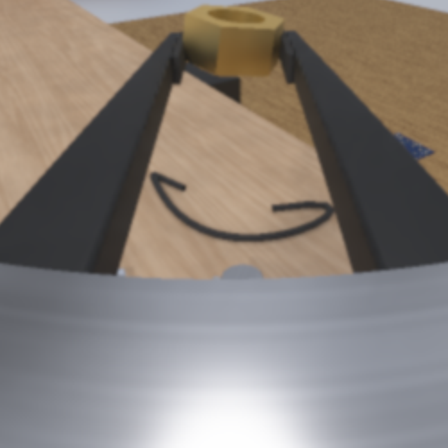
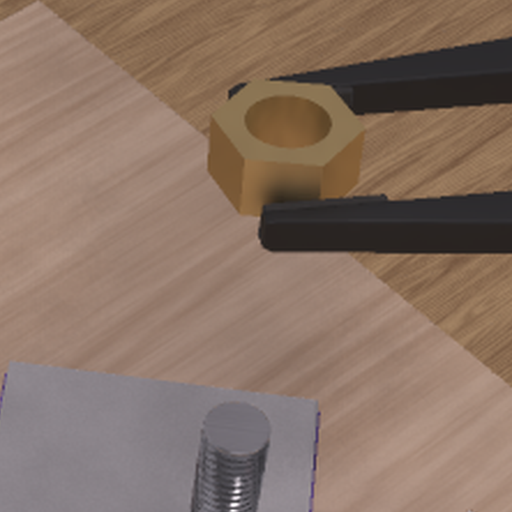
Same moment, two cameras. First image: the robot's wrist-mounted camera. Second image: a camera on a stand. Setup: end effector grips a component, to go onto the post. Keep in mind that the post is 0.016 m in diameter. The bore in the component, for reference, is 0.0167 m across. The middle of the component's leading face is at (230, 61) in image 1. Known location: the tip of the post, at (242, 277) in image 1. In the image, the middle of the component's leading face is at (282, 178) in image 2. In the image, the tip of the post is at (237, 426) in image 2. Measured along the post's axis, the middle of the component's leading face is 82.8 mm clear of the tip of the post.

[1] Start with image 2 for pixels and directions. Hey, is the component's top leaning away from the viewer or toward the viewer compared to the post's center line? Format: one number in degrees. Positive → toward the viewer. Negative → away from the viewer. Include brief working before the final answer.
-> Lower end at (282, 178)
10 mm back along its center line: (286, 136)
If it were straight, that would be at (288, 141)
The difference has a component of 4.5 px away from the viewer
At about 3.67 px/mm, that's 4.5 / 3.67 = 1.2 mm
Its top leans asin(1.2 / 10) = 7° that way, so its lower end points toward the viewer
Answer: -7
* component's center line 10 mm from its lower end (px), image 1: (235, 28)
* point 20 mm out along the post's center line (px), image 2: (246, 370)
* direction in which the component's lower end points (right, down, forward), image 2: [-0.01, 0.68, 0.73]
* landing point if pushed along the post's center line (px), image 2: (238, 438)
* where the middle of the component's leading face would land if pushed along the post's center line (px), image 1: (233, 276)

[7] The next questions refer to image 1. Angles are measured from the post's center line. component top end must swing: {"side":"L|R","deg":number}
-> {"side":"L","deg":8}

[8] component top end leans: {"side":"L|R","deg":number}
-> {"side":"R","deg":8}
